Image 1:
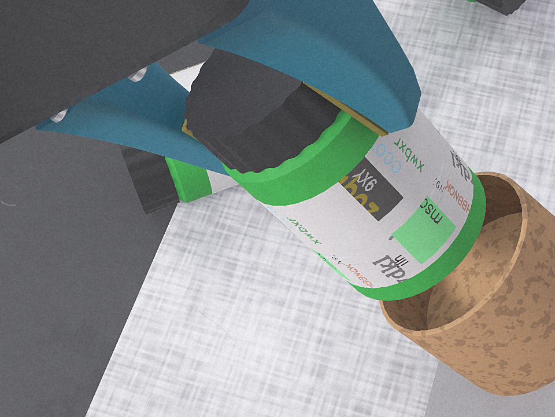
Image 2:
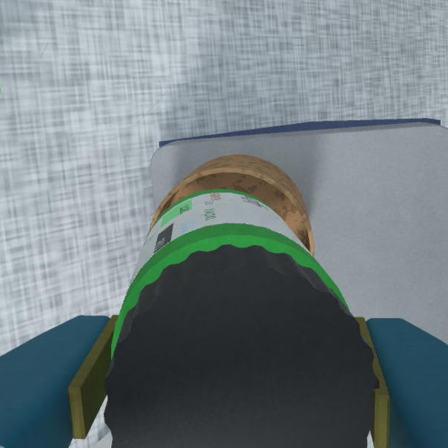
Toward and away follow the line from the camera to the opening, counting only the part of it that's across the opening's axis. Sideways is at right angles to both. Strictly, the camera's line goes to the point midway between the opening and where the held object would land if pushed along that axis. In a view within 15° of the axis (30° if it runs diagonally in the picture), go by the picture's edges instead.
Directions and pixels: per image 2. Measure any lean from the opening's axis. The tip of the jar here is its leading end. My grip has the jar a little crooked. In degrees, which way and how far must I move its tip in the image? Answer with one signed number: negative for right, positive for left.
-9°

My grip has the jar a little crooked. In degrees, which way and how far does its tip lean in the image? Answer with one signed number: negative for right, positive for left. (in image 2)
9°

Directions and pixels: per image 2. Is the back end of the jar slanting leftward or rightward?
It slants rightward.

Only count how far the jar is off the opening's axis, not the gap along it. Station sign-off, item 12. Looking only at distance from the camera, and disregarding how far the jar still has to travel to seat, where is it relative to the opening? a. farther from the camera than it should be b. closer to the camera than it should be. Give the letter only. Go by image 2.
a

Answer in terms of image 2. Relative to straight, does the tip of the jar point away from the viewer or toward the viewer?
away

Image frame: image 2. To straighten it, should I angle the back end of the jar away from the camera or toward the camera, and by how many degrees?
Away from the camera, 4 degrees

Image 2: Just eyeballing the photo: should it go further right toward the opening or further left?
It should go further right.
